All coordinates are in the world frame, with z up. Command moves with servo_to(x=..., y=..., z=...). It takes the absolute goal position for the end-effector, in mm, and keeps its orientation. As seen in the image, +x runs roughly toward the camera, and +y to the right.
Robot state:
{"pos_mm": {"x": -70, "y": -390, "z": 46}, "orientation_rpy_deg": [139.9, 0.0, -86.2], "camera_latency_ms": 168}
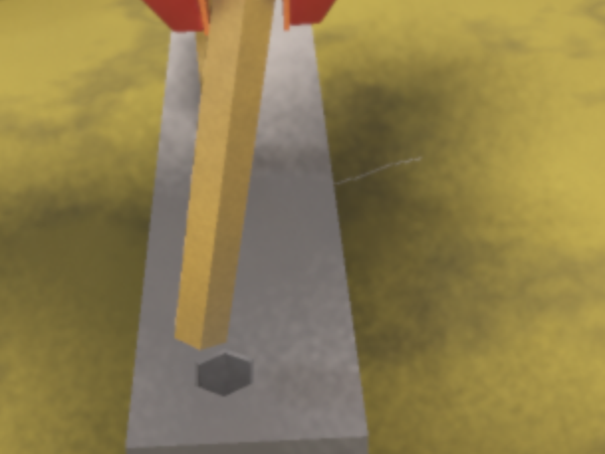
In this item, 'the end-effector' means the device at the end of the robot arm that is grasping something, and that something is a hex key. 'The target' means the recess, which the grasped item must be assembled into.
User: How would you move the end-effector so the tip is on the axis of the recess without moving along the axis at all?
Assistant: servo_to(x=-71, y=-387, z=46)
